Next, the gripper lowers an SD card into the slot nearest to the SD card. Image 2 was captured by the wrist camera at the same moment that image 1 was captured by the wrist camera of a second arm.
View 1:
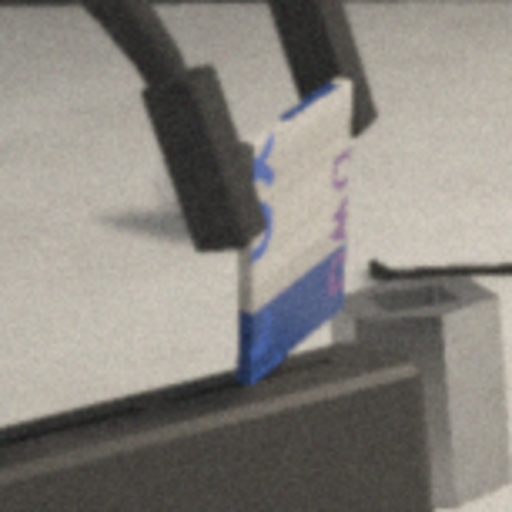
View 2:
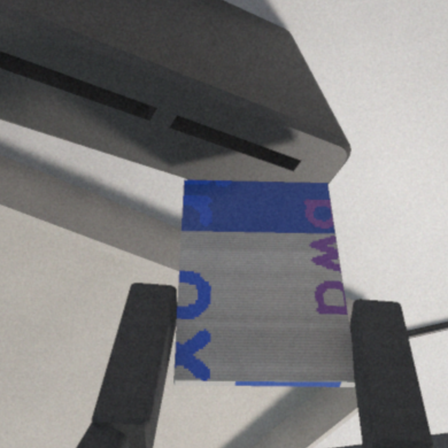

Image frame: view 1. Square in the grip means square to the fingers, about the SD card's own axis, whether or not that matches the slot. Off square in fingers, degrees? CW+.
+3°

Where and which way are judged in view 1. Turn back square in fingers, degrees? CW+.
-3°

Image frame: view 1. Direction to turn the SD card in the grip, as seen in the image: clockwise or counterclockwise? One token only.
counterclockwise

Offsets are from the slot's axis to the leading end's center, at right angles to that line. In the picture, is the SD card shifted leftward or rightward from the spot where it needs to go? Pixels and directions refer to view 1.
It's shifted rightward.

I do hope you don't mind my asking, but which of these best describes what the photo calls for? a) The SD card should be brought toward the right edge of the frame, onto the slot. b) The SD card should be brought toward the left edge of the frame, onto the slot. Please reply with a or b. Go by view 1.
b

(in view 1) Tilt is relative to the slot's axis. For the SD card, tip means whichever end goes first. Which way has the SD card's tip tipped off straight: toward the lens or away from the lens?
Away from the lens, by 14°.

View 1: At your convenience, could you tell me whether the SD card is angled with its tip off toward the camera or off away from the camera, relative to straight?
Away

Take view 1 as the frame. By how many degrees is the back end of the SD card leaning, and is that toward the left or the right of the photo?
6°, toward the right.

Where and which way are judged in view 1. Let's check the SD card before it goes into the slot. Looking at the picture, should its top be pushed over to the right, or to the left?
Left

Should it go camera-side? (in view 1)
No.

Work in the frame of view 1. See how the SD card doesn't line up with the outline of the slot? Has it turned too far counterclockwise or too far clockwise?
counterclockwise

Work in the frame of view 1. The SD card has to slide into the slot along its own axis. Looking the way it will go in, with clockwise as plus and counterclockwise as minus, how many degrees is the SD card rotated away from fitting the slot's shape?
-28°
